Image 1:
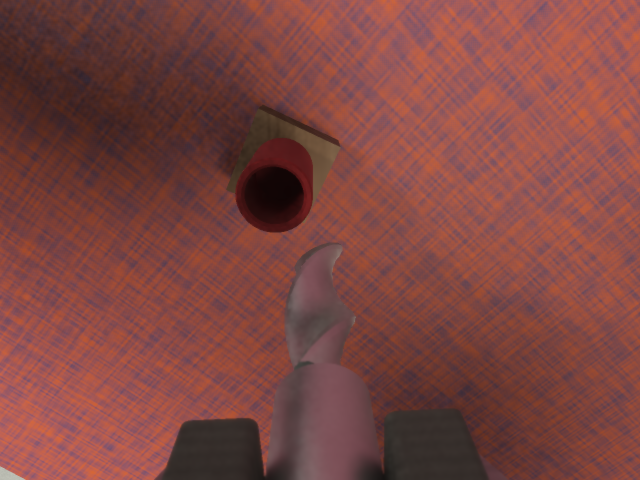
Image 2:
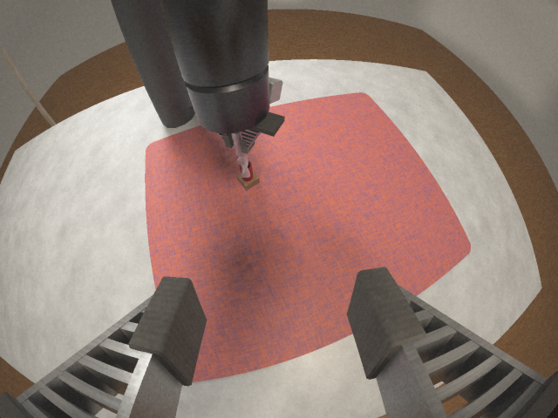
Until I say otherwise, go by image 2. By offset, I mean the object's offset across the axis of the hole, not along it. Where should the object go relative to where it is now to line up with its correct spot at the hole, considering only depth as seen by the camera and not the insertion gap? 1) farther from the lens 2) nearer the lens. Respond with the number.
1
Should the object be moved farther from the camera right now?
Yes
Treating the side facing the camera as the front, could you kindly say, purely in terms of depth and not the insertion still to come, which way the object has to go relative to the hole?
Toward the back
